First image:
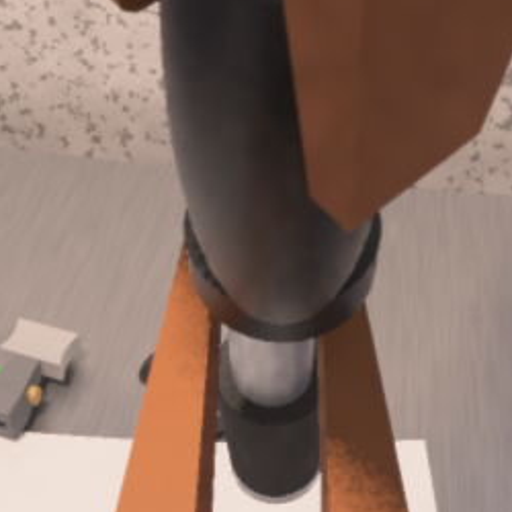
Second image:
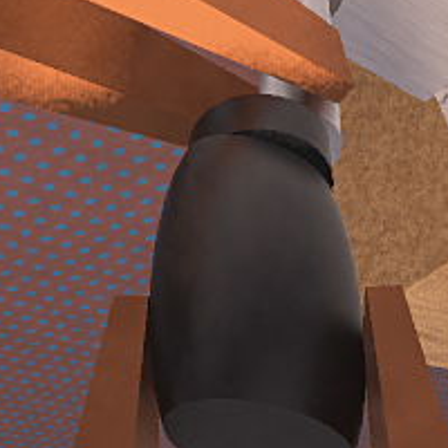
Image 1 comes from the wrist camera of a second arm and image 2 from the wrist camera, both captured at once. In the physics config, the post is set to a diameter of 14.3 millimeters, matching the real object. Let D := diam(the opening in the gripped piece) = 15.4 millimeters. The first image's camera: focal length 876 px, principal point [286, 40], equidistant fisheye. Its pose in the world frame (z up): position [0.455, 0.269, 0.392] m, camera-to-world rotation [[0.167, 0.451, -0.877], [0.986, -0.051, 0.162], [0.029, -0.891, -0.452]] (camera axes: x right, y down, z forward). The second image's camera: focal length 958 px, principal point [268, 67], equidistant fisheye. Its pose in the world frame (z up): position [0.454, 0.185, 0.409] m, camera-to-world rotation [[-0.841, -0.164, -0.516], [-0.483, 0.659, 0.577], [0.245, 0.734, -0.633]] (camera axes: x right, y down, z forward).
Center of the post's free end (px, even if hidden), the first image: [266, 228]
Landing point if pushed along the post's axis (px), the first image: [283, 274]
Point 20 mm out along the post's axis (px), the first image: [263, 137]

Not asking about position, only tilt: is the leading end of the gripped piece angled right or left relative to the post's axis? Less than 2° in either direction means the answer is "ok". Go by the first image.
ok
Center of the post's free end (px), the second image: [299, 145]
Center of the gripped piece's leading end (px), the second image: [259, 148]
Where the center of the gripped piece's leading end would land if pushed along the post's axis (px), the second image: [259, 134]
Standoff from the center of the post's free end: 3.6 mm
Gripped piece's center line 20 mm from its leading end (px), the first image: [282, 165]
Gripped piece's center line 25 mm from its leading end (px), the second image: [259, 262]
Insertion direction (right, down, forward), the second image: [0.00, -0.59, 0.81]
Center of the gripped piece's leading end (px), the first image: [282, 260]

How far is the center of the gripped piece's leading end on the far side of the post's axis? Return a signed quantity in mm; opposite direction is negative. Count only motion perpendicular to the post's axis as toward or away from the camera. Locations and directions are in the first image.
-7.0

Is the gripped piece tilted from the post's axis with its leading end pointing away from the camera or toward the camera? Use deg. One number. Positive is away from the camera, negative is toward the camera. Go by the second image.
-0.5

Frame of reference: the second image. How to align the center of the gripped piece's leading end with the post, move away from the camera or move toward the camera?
Away

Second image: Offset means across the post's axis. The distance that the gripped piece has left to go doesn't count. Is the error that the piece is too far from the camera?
No
